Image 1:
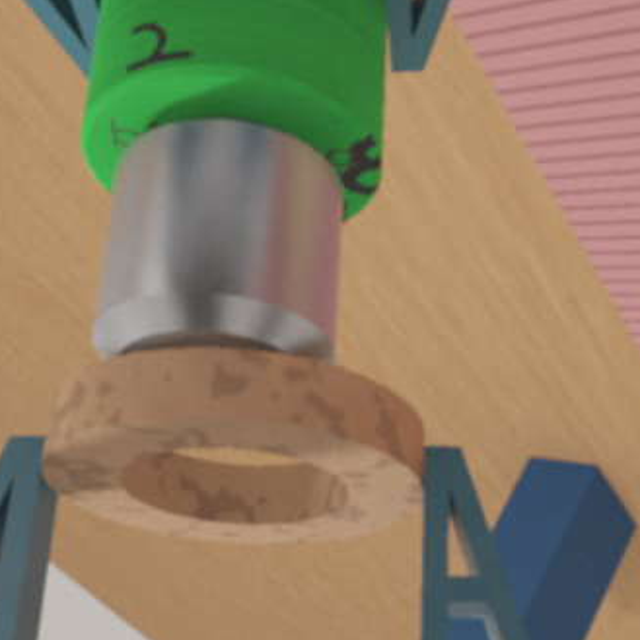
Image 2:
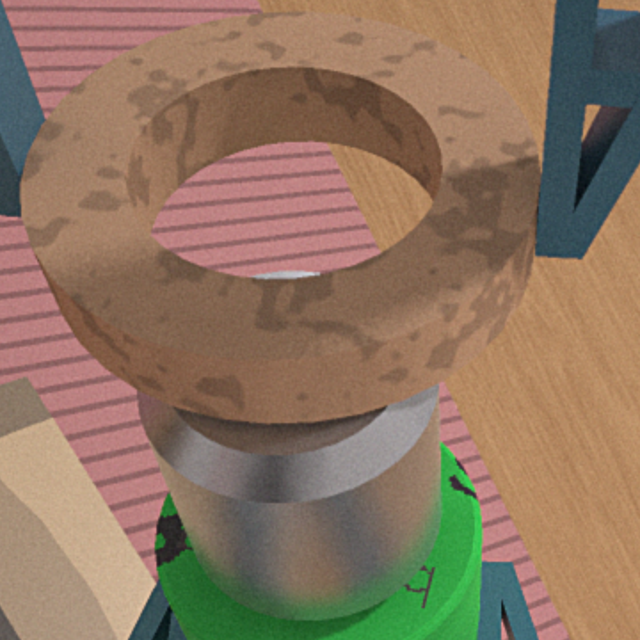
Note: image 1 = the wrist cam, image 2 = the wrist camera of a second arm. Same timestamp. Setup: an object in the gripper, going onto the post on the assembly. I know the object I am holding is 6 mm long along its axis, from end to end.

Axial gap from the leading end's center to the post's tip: 0 mm
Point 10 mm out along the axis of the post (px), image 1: [201, 495]
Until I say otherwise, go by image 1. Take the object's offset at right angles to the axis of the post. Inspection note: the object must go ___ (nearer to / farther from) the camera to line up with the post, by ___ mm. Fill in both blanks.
Nearer to, 10 mm
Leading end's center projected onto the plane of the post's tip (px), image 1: [241, 424]
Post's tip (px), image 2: [285, 357]
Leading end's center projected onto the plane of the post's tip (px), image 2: [298, 239]
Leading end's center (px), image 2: [297, 237]
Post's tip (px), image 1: [212, 373]
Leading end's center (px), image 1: [241, 426]
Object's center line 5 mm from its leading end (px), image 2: [287, 175]
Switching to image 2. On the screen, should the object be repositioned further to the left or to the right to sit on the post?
It should be repositioned further to the left.
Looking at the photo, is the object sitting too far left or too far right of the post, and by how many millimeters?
Too far right, 2 mm
